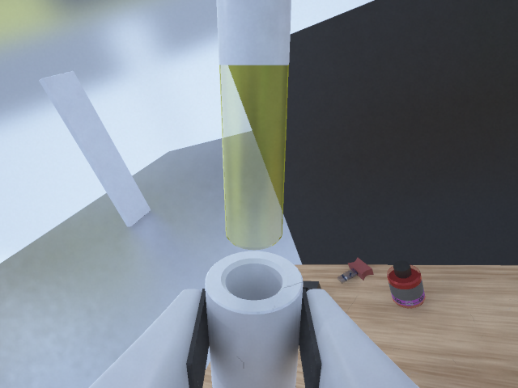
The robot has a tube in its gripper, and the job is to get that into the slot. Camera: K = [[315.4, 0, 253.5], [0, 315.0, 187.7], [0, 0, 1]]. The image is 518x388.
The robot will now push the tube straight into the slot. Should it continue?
Yes. It's lined up and straight, so slide it straight in.
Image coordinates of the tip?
x=254, y=236
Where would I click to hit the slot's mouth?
x=254, y=277
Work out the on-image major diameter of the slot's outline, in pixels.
58
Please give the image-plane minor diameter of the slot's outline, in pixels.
37
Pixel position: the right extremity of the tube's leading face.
x=279, y=236
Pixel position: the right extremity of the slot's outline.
x=282, y=277
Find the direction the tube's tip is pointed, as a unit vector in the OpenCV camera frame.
[0.00, 0.93, 0.37]
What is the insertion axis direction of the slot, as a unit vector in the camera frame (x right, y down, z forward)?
[0.00, 0.93, 0.37]
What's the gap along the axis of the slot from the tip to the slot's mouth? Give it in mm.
11.9 mm
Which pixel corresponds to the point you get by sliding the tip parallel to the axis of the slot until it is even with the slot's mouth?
x=254, y=277
